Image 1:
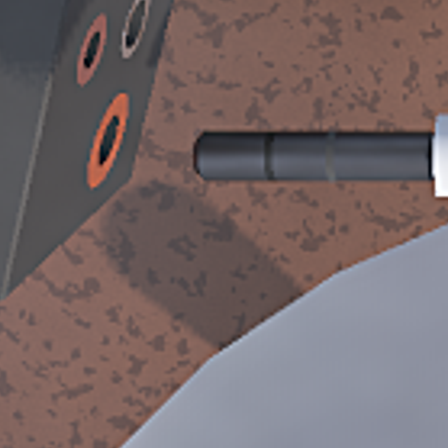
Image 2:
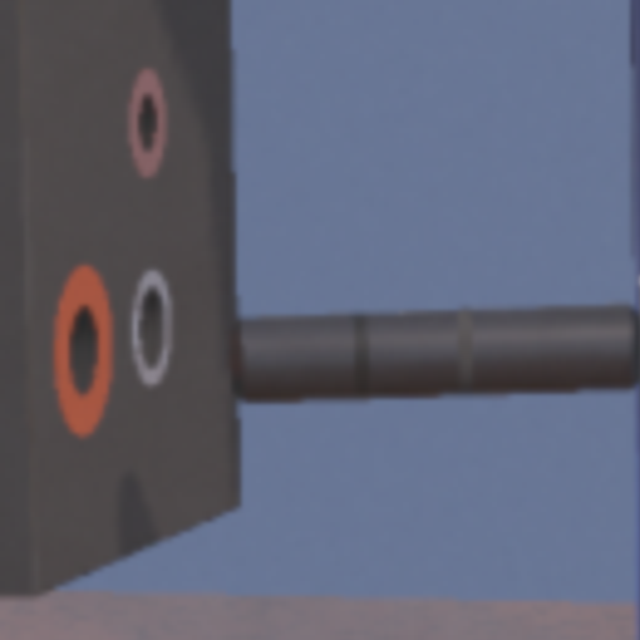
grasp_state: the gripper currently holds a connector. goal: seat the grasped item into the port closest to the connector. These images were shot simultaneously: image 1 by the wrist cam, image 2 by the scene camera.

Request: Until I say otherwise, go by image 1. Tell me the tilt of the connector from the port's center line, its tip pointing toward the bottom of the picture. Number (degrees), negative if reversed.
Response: 16

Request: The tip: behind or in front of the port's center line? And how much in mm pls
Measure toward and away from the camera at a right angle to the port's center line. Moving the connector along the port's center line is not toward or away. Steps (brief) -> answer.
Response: Image 1: tip at [197, 156], port at [108, 140]
Image 2: tip at [230, 361], port at [83, 350]
Let g be the gap along the axis, d the offset away from image 1's camera, and s the offset downward in image 1
s ≈ -1.3 mm
In image 1 it looks 10.6 mm out along the axis: 0.97 g + 0.23 d = 10.6
In image 2 it looks 0.6 mm across the axis (down is positive): 0.97 d - 0.24 s = 0.6
Solving: g = 10.9 mm, d = 0.3 mm
=> Behind, 0.3 mm

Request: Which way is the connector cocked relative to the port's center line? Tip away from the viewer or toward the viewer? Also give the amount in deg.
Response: Away, 7°

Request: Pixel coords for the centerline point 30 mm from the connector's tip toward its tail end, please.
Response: [438, 156]

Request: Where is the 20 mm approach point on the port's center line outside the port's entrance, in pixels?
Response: [266, 187]

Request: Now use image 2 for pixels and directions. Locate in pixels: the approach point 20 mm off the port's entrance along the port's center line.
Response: [346, 355]

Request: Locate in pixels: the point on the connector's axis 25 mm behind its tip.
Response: [574, 348]

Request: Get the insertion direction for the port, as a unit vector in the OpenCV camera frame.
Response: [-0.96, -0.02, 0.28]

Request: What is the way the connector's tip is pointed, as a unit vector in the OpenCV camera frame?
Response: [-1.00, 0.04, -0.03]

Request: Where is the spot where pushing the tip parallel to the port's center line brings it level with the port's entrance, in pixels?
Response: [88, 358]

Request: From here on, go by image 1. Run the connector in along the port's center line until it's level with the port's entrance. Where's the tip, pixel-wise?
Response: [112, 130]
